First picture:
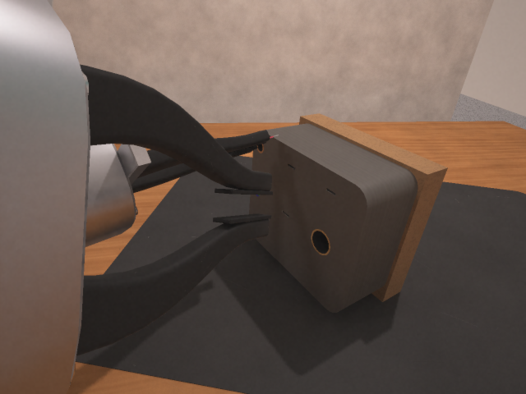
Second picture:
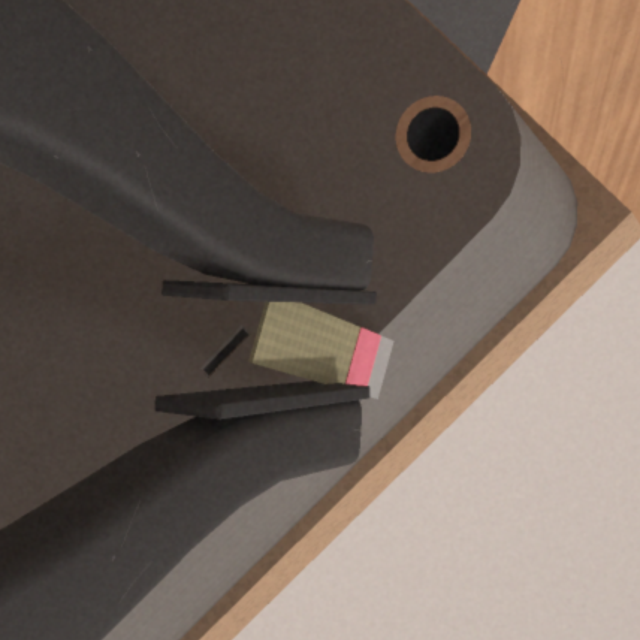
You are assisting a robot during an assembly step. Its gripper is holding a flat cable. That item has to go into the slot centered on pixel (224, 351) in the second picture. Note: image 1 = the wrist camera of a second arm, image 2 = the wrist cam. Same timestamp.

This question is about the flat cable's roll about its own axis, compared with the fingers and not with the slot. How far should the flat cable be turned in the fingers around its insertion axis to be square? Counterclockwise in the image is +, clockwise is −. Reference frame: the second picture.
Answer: 8.8°

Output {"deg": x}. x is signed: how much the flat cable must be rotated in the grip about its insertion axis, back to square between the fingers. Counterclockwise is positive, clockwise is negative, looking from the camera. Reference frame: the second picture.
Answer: {"deg": 8.8}

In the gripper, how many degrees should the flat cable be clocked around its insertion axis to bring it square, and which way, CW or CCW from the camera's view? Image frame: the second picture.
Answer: 8.8° CCW

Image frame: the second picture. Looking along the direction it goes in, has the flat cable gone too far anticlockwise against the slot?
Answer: Yes

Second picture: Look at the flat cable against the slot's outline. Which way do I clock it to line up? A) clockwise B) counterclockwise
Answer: A

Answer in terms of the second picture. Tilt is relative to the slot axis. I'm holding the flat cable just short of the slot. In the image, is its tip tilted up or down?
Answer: Down

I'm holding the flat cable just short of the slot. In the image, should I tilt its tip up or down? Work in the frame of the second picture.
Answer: Up

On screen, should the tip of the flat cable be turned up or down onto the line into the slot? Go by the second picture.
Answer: up

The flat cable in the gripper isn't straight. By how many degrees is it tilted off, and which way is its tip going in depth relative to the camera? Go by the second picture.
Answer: 5.1°, tip toward the camera

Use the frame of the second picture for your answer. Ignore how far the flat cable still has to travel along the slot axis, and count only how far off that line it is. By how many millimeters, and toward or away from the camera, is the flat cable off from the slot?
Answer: 22.6 mm toward the camera.

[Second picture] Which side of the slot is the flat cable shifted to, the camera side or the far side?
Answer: The camera side, 22.6 mm.

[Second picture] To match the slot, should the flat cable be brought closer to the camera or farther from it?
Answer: Farther
